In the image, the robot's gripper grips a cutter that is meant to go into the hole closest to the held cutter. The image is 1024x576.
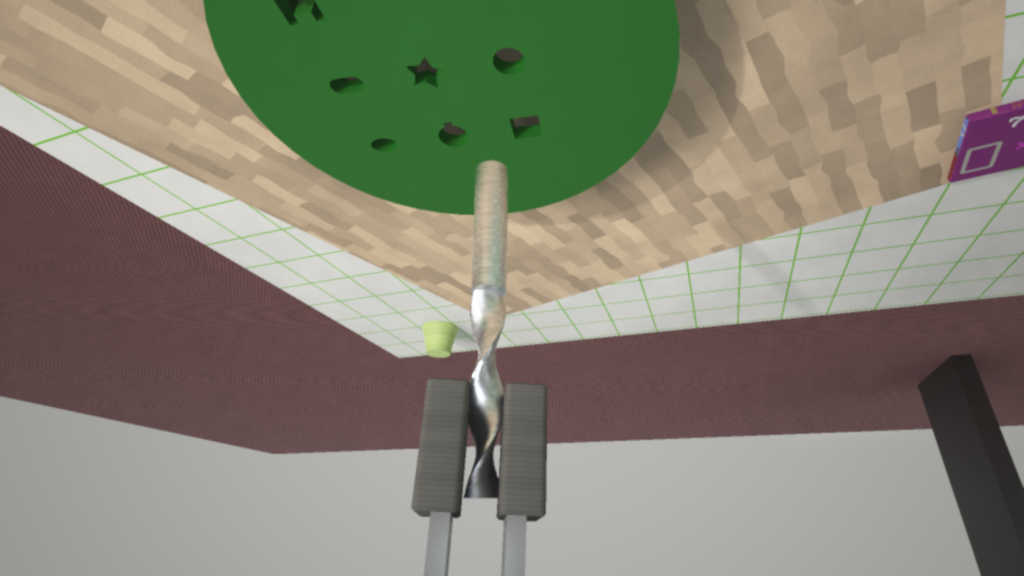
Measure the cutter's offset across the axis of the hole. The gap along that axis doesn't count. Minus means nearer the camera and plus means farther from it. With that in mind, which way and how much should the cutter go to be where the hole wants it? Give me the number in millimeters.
+0.6 mm
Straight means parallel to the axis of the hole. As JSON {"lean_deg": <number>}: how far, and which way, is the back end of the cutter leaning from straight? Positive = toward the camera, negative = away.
{"lean_deg": -3.5}
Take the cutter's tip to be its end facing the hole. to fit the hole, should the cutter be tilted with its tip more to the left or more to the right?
right
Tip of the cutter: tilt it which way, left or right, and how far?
1.8° to the right
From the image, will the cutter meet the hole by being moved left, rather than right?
No
